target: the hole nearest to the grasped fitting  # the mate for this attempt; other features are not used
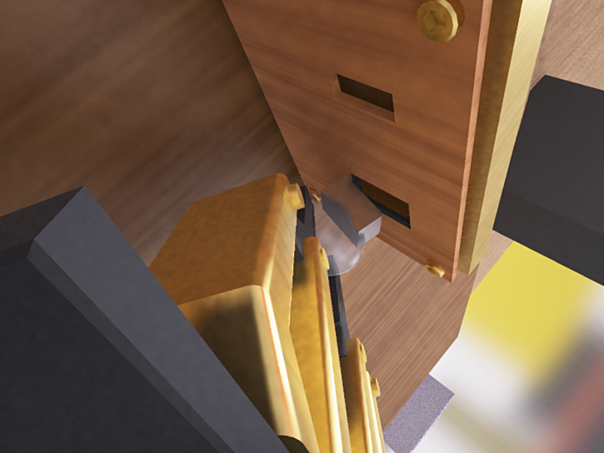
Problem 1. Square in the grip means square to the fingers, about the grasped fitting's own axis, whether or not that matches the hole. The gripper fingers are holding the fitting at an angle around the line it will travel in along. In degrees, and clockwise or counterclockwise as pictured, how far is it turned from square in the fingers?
30 degrees, clockwise

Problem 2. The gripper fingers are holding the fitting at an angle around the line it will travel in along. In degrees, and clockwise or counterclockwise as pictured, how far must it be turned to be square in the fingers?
30 degrees, counterclockwise

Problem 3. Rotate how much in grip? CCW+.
+30°

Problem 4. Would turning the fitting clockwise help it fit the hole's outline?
No.

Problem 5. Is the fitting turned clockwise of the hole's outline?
Yes.

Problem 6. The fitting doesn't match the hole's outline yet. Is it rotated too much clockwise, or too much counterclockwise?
It's rotated too much clockwise.

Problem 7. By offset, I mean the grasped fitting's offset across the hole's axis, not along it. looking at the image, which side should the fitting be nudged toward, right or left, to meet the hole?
right

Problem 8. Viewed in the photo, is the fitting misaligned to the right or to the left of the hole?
Left

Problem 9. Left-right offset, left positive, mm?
3.4 mm

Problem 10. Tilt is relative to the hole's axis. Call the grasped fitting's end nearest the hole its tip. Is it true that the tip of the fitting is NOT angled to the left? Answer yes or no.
yes

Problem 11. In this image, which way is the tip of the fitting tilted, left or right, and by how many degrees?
Right, 13 degrees

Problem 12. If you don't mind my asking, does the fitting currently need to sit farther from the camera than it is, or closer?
closer

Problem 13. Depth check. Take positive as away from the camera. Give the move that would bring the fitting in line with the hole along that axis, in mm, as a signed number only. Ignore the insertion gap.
-3.5
